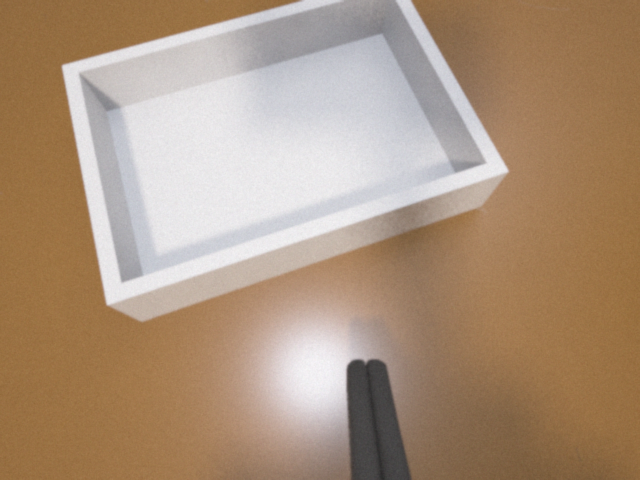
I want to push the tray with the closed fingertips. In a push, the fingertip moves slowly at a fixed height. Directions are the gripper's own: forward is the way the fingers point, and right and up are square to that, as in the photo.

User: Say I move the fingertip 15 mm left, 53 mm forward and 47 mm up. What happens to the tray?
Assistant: It slides, and turns counterclockwise by about 10° (seen from above).
